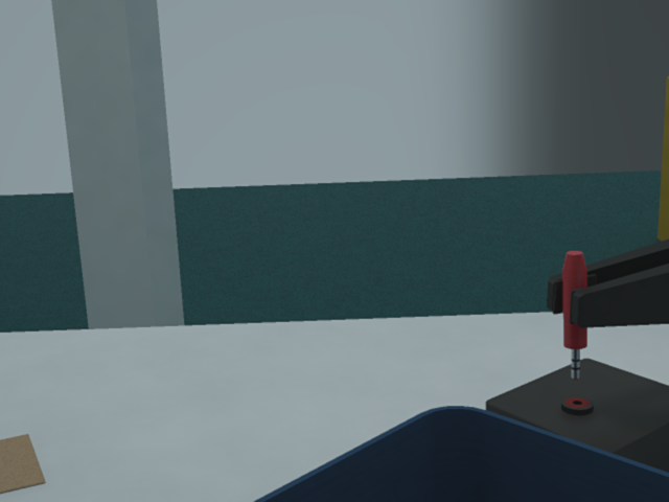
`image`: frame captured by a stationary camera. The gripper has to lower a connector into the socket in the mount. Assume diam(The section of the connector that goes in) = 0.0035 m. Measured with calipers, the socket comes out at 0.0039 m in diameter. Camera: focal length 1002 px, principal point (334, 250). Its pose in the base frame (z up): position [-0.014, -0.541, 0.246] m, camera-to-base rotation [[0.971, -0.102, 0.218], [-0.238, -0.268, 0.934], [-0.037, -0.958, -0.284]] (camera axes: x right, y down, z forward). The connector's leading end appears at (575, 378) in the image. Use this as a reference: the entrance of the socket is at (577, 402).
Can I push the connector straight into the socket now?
Not yet. Tilt the connector's upper end 2° to the right, pivoting on its tip. Move the connector 1 mm to the right and 1 mm further from the camera. Then slide it straight in.
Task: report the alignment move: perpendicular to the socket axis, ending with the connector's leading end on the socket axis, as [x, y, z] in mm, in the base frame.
[1.4, 0.5, 0.0]
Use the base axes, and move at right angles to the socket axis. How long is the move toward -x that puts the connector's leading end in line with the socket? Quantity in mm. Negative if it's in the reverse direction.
-1
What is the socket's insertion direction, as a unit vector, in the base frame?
[0.00, 0.00, -1.00]
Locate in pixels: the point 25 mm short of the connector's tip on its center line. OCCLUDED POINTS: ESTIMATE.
(575, 319)
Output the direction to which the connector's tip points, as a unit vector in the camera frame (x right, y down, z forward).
[0.07, 0.97, 0.25]
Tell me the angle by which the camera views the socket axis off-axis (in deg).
65
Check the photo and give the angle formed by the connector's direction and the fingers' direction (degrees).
92
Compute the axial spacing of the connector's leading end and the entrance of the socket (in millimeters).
11
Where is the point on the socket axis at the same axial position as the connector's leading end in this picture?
(578, 377)
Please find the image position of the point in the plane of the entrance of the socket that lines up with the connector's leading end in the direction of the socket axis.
(574, 403)
